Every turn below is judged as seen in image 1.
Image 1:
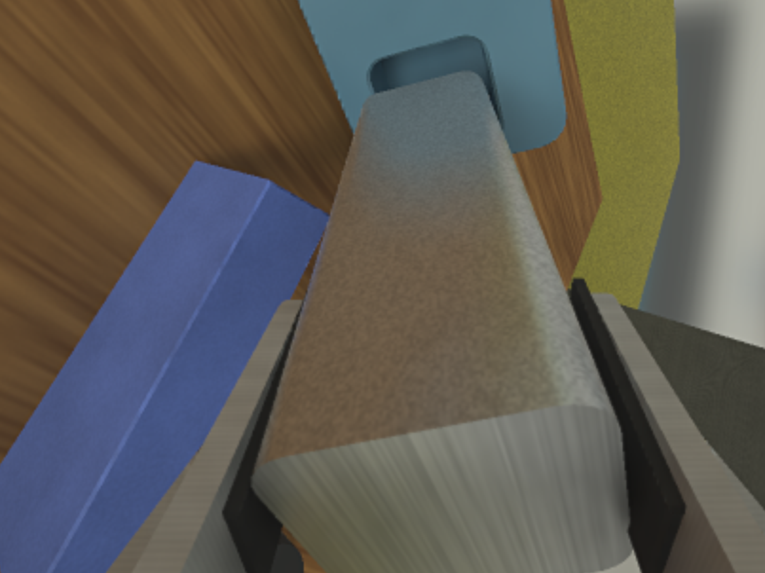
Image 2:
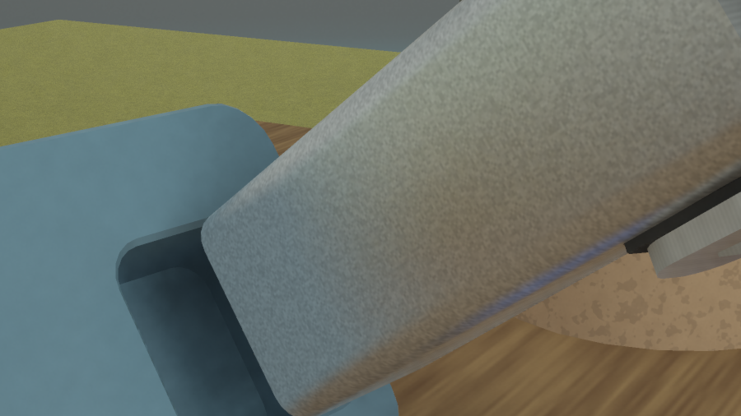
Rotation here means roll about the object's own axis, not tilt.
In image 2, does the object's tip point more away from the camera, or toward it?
away

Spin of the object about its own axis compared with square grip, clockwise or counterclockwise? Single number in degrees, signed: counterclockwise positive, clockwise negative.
12.7
